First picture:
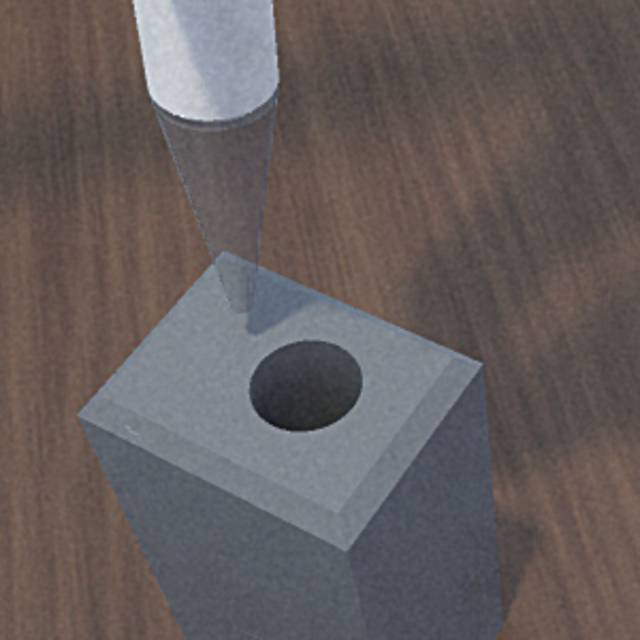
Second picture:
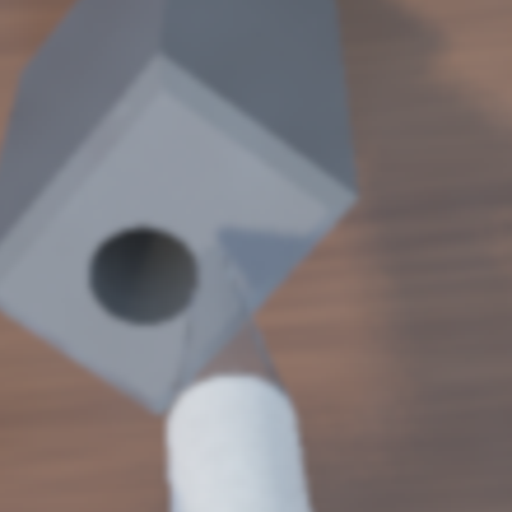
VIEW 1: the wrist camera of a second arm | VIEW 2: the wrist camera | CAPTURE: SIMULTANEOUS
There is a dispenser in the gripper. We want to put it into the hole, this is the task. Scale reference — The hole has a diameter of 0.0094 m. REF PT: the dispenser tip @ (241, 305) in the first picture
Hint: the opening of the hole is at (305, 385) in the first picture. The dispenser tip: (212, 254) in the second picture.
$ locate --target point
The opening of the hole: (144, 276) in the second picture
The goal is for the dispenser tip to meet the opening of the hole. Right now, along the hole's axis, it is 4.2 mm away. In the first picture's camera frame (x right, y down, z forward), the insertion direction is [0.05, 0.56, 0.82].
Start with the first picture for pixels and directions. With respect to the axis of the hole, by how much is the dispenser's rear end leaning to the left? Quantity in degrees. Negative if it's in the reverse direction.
-6
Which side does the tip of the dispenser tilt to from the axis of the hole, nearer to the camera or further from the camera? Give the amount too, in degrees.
Nearer, 3 degrees
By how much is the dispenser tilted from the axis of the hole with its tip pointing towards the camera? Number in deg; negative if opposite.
3
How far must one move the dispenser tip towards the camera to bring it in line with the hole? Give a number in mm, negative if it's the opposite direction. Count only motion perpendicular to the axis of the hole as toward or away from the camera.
6.3
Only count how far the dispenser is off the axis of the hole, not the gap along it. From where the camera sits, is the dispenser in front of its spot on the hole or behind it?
behind
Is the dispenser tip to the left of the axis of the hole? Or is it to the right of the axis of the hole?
Left
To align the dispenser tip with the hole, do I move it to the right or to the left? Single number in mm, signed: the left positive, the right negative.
-3.3
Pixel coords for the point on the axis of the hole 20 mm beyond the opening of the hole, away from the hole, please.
(263, 214)
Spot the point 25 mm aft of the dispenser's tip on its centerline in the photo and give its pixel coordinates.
(208, 44)
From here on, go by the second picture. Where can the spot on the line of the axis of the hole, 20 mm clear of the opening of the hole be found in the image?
(131, 405)
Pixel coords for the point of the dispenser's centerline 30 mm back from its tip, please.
(239, 499)
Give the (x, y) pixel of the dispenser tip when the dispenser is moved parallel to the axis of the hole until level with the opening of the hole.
(213, 231)
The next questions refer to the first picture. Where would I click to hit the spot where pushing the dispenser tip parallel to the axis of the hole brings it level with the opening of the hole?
(251, 337)
